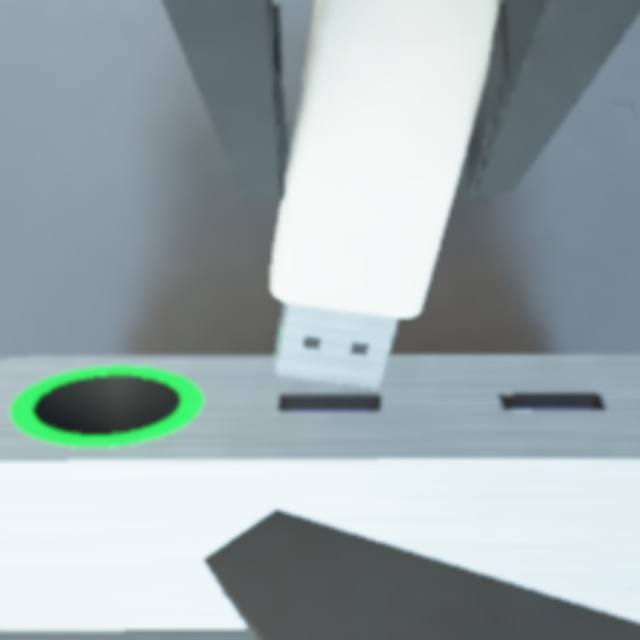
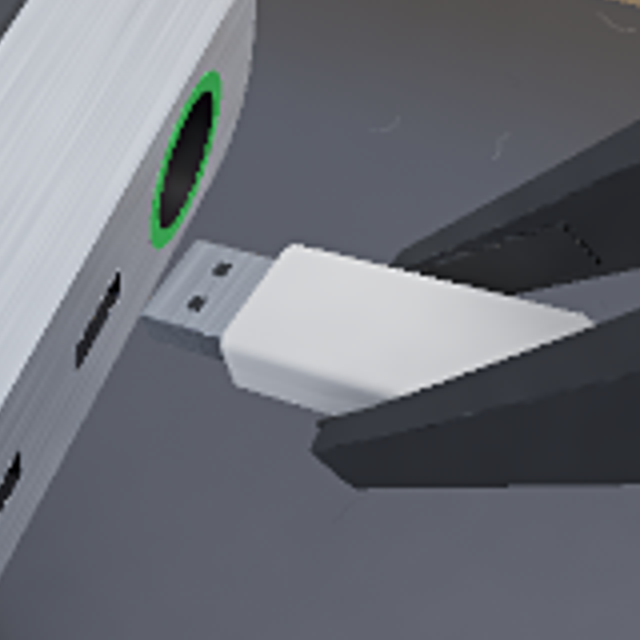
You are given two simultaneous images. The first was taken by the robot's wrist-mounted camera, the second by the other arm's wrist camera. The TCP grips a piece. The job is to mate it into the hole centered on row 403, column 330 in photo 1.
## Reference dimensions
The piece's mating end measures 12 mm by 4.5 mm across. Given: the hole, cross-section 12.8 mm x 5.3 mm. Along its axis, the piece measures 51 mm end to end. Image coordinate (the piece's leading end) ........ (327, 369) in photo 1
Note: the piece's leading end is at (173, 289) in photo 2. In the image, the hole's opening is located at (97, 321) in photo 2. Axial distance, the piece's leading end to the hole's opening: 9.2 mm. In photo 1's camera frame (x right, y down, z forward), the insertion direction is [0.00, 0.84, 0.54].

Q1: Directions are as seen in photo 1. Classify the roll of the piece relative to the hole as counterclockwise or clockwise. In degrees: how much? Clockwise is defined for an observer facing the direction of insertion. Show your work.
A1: Across its leading end, its midline runs from (275, 362) to (379, 376)
Matched to the hole, that would run from (275, 362) to (379, 377)
So it's rolled about 1° counterclockwise
Answer: counterclockwise, 1°
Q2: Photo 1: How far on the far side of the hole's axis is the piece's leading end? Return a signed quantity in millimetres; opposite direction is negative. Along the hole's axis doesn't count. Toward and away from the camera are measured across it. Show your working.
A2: Photo 1: leading end at (327, 369), hole at (330, 403)
Photo 2: leading end at (173, 289), hole at (97, 321)
Let g be the gap along the axis, d the offset away from photo 1's camera, and s the offset to the right in photo 1
s ≈ -0.3 mm
In photo 1 it looks 3.8 mm out along the axis: 0.91 g + 0.42 d = 3.8
In photo 2 it looks -6.2 mm across the axis (down is positive): 0.55 d + 0.84 s = -6.2
Solving: g = 9.2 mm, d = -10.8 mm
Answer: -10.8
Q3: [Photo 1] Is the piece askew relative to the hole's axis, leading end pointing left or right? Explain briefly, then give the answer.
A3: Leading end at (327, 369)
30 mm back along its center line: (377, 142)
If it were straight, that would be at (324, 95)
The difference has a component of 51.1 px right
At about 10.08 px/mm, that's 51.1 / 10.08 = 5.1 mm
Its rear end leans asin(5.1 / 30) = 10° that way, so its leading end points left
Answer: left
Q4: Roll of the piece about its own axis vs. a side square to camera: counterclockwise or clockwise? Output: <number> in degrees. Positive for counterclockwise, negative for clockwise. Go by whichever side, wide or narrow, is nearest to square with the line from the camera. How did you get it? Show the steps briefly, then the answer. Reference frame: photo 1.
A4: Across its leading end, its midline runs from (275, 362) to (379, 376)
Square to the camera, that would run from (275, 357) to (378, 381)
So it's rolled about 8° counterclockwise
Answer: 8
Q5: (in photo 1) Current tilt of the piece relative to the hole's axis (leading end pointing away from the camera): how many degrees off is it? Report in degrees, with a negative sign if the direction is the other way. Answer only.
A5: 20
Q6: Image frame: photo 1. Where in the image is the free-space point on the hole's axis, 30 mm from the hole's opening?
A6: (328, 158)
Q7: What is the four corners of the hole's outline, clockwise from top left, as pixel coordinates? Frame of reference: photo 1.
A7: (279, 394), (380, 394), (381, 411), (278, 412)
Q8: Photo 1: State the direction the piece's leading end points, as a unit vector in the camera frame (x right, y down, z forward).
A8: [-0.17, 0.61, 0.78]
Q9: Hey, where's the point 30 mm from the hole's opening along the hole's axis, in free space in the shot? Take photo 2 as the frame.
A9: (337, 407)
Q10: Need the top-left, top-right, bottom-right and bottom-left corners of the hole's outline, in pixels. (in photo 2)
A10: (119, 268), (119, 295), (75, 374), (74, 349)
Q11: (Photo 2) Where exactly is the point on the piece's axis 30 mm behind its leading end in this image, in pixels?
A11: (411, 354)
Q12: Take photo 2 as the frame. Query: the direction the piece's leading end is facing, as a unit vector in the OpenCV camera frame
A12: [-0.77, -0.25, 0.58]
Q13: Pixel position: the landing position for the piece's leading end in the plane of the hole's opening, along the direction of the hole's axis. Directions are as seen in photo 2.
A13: (97, 262)
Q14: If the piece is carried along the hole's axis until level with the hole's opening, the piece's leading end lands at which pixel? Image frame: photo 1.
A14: (327, 442)
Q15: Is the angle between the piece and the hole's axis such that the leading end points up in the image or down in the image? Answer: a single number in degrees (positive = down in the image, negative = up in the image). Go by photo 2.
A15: 3
